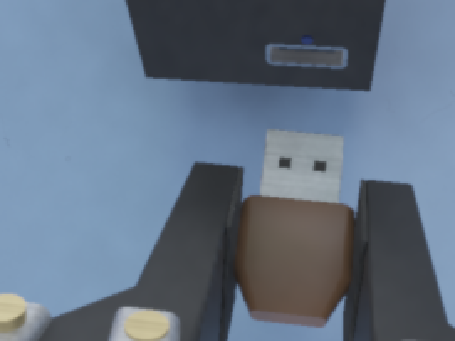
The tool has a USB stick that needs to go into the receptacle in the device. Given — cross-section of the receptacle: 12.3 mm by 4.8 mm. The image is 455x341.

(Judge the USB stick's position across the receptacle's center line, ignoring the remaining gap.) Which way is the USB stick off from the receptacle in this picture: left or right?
right

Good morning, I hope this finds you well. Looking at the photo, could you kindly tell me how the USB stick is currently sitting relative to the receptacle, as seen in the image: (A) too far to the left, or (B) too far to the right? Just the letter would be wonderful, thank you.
B

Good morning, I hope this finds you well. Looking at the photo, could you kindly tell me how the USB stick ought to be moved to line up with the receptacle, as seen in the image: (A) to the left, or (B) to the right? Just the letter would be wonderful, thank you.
A

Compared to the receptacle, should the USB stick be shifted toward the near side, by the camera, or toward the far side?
Toward the far side, 3.3 mm.
